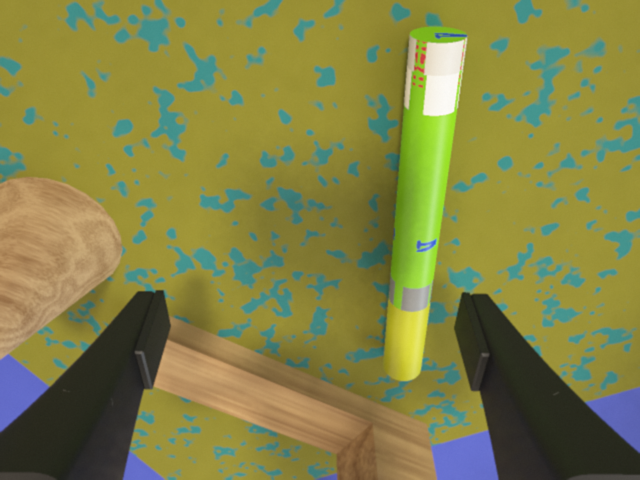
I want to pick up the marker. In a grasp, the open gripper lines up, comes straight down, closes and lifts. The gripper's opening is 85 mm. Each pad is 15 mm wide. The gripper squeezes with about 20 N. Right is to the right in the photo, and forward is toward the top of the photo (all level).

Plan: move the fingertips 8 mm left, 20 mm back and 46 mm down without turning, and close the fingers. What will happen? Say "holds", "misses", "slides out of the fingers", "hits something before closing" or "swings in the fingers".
hits something before closing
